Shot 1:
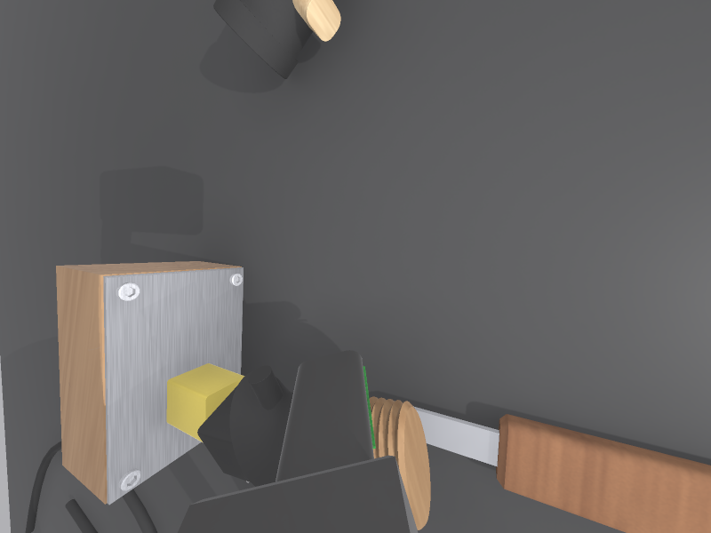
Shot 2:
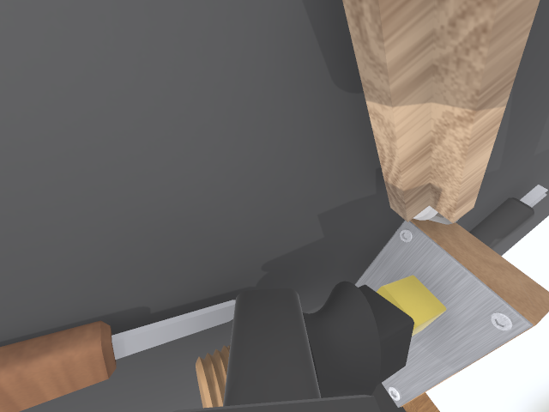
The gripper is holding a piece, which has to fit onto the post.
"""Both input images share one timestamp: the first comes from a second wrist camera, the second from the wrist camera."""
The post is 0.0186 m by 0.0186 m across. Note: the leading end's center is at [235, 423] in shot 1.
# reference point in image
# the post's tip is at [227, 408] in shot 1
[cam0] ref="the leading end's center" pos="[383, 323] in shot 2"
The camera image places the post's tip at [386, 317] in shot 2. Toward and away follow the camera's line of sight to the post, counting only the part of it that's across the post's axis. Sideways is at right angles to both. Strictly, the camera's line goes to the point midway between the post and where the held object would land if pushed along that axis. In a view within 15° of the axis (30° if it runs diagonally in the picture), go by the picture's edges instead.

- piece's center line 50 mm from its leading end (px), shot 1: [354, 451]
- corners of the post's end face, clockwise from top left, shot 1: [205, 397], [246, 375], [245, 417], [205, 446]
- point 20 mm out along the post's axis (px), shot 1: [266, 425]
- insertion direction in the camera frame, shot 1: [-0.90, -0.09, 0.42]
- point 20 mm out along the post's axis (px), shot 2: [353, 332]
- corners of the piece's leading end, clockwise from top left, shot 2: [364, 282], [415, 319], [405, 368], [359, 325]
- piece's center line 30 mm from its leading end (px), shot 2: [321, 357]
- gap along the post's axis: 6.7 mm
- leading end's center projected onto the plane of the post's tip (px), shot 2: [393, 318]
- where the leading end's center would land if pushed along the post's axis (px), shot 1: [222, 417]
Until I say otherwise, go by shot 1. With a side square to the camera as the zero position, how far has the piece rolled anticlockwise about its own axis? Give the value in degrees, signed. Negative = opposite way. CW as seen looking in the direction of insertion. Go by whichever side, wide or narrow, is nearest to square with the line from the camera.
-29
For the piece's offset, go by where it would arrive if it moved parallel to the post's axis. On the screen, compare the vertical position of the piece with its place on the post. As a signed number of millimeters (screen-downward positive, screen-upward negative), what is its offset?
+3.4 mm
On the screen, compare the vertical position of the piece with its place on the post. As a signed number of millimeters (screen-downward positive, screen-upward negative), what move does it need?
-3.4 mm
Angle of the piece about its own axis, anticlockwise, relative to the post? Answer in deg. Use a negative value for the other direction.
22
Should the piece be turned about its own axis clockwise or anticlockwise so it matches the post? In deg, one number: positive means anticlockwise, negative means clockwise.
-22
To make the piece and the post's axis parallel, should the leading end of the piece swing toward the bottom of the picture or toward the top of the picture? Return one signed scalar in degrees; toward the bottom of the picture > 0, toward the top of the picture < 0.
-7
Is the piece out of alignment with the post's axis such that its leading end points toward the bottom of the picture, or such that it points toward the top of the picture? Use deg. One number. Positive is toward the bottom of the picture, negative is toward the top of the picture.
7
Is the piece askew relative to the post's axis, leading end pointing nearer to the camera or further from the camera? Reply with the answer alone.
further
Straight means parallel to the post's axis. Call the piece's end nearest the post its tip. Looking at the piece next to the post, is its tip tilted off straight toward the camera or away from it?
Its tip is tilted off away from the camera.
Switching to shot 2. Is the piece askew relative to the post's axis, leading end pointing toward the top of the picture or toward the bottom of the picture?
up
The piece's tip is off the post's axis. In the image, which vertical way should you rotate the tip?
Down
